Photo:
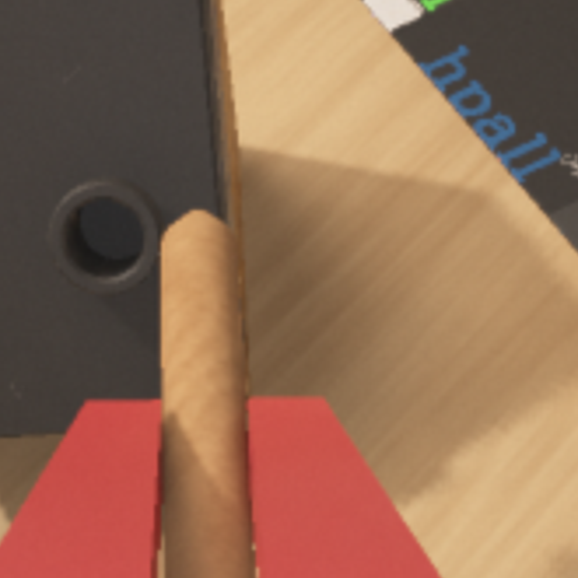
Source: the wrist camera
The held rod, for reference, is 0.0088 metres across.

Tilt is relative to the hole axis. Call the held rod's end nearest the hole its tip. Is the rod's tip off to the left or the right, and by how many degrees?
The left, 4°
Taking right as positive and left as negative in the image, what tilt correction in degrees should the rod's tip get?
4°
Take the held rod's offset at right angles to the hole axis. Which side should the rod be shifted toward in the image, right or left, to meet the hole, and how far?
Left, 12.5 mm
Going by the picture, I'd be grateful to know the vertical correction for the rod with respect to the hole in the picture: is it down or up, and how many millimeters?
Down, 4.3 mm
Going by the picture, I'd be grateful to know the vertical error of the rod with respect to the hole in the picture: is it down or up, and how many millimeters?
Up, 4.3 mm
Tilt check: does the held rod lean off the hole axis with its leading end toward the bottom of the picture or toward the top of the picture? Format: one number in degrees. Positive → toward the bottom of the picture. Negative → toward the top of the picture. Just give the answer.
-29
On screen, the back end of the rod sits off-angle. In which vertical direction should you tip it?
Up
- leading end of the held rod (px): x=198, y=219
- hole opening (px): x=104, y=239
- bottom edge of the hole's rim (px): x=105, y=278
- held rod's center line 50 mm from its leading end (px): x=208, y=532
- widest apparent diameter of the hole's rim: 79 px
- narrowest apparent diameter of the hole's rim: 77 px
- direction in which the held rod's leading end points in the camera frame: [-0.04, -0.70, 0.71]
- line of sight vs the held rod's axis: 37°
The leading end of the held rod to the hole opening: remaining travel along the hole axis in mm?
Unclear from nearly end-on: about 0 to 21 mm. A look from the side would help.
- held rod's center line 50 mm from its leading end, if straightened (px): x=168, y=297
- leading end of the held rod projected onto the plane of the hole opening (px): x=203, y=205
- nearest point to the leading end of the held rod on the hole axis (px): x=93, y=255
